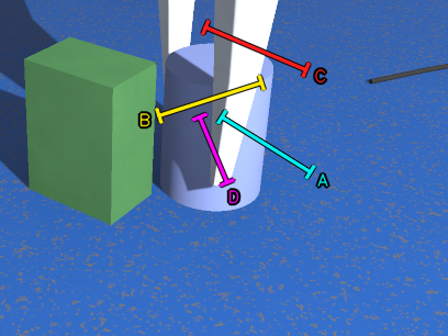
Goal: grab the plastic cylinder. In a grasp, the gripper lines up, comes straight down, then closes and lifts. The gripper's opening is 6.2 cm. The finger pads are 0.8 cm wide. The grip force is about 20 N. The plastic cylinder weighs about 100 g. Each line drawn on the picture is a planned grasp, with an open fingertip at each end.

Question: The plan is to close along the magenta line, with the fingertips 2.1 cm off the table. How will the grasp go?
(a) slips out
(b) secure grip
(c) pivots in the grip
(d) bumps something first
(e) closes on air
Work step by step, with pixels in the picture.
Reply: Open fingertips: (199, 117) and (227, 182)
Way in: clear.
The fingers overlap it by 4.2 cm from their tips.
Width at the pads: 4.7 cm
Once gripped, the pads press on it head-on.
Weight: about 100 g
Center of mass: (214, 125), 0.1 cm horizontally from the middle of where it's gripped
The pads can hold that.
Answer: b
